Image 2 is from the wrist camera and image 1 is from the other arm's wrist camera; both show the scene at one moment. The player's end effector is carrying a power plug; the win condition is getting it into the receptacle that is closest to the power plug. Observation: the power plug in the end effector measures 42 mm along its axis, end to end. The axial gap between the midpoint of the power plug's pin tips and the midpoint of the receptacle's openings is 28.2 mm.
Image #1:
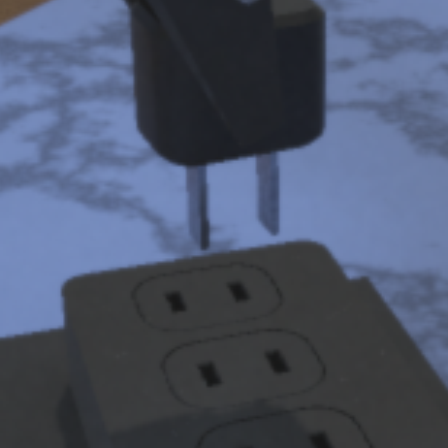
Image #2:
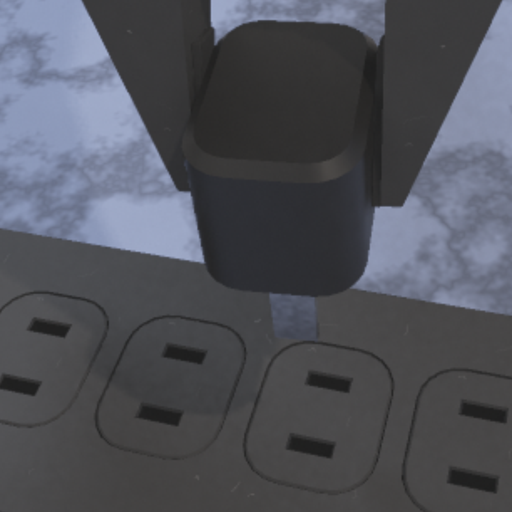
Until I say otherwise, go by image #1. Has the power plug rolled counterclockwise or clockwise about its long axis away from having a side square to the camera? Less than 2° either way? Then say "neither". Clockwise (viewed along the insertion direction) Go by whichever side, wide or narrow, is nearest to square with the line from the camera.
counterclockwise
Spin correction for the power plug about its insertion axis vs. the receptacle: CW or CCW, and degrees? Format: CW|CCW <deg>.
CW 6.1
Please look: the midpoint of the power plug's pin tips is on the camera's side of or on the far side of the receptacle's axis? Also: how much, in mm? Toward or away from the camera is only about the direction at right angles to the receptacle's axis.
camera's side, 1.8 mm
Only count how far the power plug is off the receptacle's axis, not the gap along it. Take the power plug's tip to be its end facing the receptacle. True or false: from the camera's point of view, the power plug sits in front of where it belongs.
True
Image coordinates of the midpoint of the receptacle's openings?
[243, 367]
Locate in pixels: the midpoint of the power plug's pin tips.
[234, 235]
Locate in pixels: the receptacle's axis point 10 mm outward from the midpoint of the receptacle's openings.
[242, 320]
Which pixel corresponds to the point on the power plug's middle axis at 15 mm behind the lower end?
[231, 156]
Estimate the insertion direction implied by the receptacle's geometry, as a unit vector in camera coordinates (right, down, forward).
[-0.02, 0.90, 0.44]
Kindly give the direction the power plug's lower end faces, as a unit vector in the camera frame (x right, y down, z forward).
[-0.02, 0.90, 0.44]
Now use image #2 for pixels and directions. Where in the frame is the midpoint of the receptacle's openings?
[319, 412]
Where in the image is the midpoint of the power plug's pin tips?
[303, 302]
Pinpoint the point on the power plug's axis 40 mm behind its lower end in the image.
[285, 99]
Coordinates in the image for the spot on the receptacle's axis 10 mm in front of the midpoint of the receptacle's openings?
[317, 379]
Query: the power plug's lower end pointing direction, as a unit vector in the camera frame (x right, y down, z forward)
[0.06, 0.70, 0.71]
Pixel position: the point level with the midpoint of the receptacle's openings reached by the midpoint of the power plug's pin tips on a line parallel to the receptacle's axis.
[313, 404]
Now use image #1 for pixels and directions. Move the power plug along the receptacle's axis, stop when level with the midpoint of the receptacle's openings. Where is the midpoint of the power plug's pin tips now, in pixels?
[238, 373]
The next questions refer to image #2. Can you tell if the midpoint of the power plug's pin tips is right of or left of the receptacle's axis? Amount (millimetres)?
left, 1.0 mm
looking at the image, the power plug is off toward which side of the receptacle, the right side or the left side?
the left side
